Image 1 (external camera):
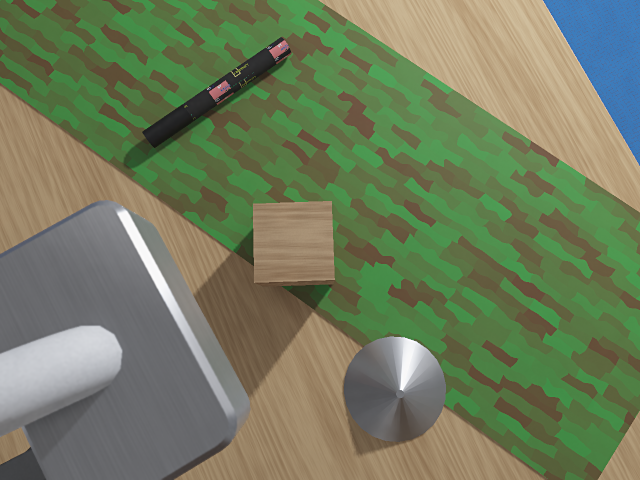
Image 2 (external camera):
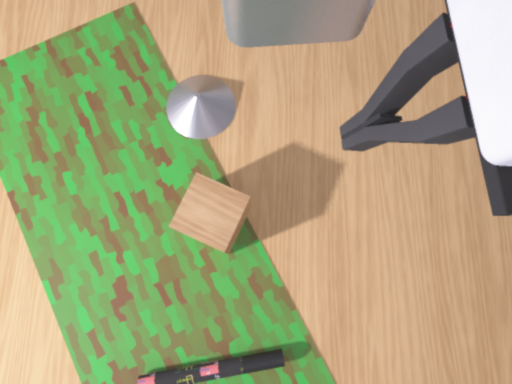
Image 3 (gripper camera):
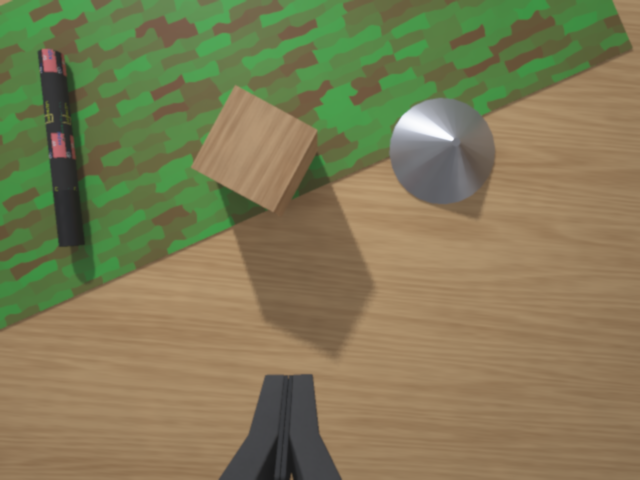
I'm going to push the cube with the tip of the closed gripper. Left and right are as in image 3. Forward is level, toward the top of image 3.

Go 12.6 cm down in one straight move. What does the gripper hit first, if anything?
Nothing
